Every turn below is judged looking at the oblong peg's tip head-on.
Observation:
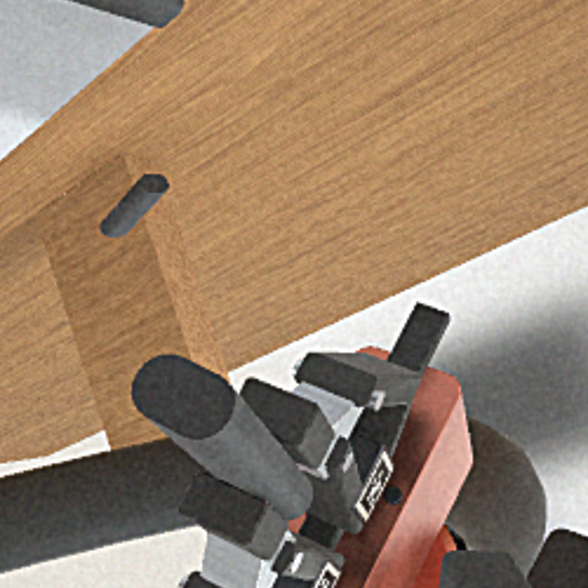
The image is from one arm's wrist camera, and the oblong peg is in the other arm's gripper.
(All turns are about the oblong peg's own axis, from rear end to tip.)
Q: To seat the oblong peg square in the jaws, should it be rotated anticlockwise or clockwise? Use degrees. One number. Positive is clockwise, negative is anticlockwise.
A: -3
